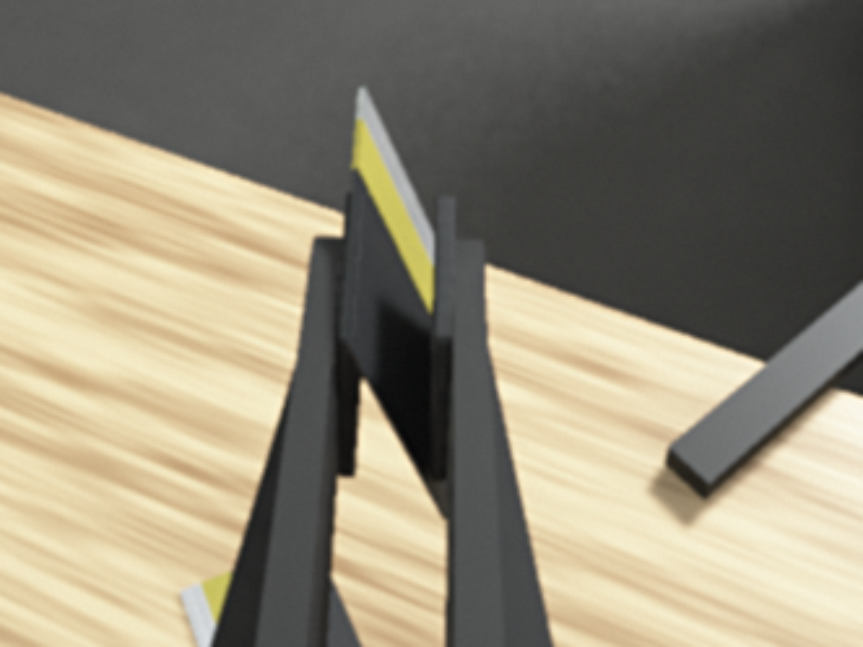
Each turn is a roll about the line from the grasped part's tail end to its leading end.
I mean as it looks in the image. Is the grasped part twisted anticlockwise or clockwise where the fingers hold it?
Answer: anticlockwise
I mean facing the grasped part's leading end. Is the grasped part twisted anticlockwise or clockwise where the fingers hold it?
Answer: clockwise
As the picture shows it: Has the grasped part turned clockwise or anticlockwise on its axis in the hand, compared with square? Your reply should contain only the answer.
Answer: anticlockwise
